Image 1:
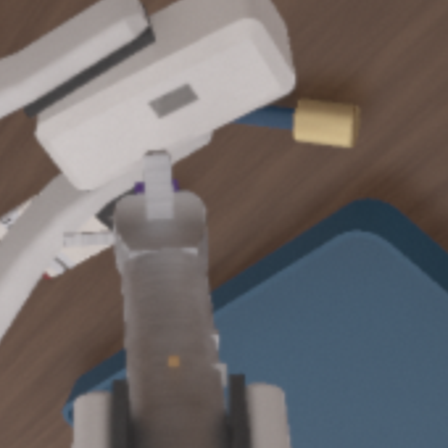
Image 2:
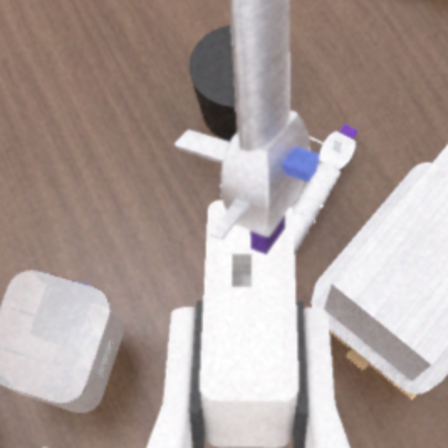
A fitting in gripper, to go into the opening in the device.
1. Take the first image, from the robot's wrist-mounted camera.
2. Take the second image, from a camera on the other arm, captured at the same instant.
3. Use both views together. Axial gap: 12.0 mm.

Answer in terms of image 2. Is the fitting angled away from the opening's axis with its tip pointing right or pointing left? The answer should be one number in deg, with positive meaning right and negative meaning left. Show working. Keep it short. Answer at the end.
Tip at (268, 239)
30 mm back along its center line: (260, 21)
If it were straight, that would be at (274, 36)
The difference has a component of 13.7 px left
At about 10.63 px/mm, that's 13.7 / 10.63 = 1.3 mm
Its rear end leans asin(1.3 / 30) = 2° that way, so its tip points right
=> 2

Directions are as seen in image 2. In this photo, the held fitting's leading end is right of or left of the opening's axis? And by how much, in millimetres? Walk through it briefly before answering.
Tip at (268, 239), opening at (241, 270)
Gap along the axis ≈ 12.0 mm
Pushed straight in, it lands at (266, 297)
Its miss has a component of 25.3 px right
Scale that way ≈ 7.48 px/mm
Offset = 25.3 / 7.48 = 3.4 mm
=> 3.4 mm right

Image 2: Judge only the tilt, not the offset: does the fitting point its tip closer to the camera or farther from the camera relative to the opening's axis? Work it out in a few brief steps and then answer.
Tip at (268, 239)
30 mm back along its center line: (260, 21)
If it were straight, that would be at (274, 36)
The difference has a component of 16.5 px farther from the camera
At about 6.1 px/mm, that's 16.5 / 6.1 = 2.7 mm
Its rear end leans asin(2.7 / 30) = 5° that way, so its tip points closer to the camera
=> Closer

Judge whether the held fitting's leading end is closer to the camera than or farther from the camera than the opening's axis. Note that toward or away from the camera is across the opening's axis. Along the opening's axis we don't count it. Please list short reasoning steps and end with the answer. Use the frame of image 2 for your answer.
Image 2: tip at (268, 239), opening at (241, 270)
Image 1: tip at (156, 188), opening at (173, 101)
Let g be the gap along the axis, d the offset away from image 2's camera, and s the offset to the right in image 2
s ≈ 3.4 mm
In image 2 it looks 3.7 mm out along the axis: 0.6 g + 0.8 d - 0.02 s = 3.7
In image 1 it looks 10.6 mm out along the axis: 0.51 g - 0.43 d + 0.75 s = 10.6
Solving: g = 12.1 mm, d = -4.4 mm
=> Closer

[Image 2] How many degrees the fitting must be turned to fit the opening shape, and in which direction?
28° counterclockwise

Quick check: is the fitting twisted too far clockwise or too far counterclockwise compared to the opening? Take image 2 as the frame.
clockwise

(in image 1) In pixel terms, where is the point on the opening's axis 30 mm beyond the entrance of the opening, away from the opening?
(174, 243)

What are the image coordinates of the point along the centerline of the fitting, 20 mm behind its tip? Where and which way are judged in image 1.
(165, 280)

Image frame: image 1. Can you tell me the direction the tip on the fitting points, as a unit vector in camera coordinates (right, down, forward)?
[-0.04, -0.61, 0.79]

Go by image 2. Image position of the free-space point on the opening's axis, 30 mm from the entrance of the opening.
(240, 101)

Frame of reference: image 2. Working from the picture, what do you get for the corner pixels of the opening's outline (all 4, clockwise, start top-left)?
(231, 253), (252, 253), (252, 288), (230, 287)

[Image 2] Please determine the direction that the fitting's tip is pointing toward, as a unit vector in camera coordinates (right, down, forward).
[0.05, 0.63, 0.77]

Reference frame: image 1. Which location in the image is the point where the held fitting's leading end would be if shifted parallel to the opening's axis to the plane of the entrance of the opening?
(157, 135)

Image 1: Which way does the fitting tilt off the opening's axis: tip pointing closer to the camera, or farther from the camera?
Farther

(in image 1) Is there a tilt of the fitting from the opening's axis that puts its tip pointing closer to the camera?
No
